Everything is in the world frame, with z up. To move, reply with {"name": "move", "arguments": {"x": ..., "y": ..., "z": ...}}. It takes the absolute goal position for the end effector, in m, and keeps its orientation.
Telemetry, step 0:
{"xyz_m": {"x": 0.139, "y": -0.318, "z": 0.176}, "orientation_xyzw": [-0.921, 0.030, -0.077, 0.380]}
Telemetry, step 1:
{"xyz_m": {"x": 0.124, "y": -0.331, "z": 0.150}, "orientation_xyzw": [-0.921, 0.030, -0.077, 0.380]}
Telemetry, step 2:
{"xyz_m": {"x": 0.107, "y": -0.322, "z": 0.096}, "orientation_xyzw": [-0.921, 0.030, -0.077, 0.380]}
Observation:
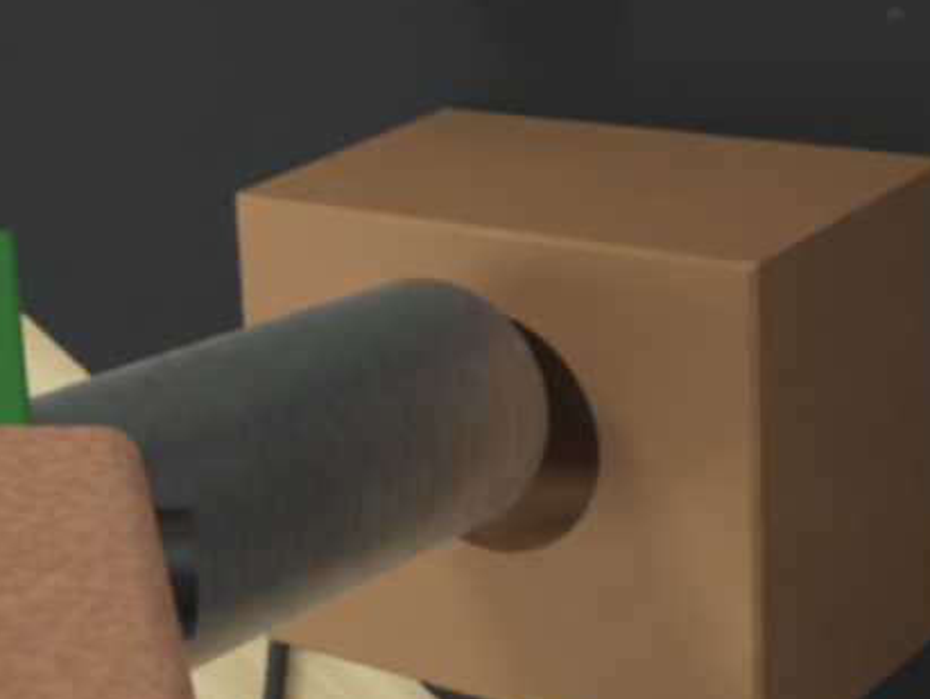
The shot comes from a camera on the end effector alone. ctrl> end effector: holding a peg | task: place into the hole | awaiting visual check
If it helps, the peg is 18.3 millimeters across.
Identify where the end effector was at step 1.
{"x": 0.124, "y": -0.331, "z": 0.150}
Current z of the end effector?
0.096
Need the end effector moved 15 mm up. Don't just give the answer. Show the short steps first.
Now at {"x": 0.107, "y": -0.322, "z": 0.096}
Move by {"x": 0.000, "y": 0.000, "z": 0.015}
x: 0.107 + 0.000 = 0.107
y: -0.322 + 0.000 = -0.322
z: 0.096 + 0.015 = 0.111
Final answer: {"name": "move", "arguments": {"x": 0.107, "y": -0.322, "z": 0.111}}
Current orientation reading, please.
[-0.921, 0.030, -0.077, 0.380]
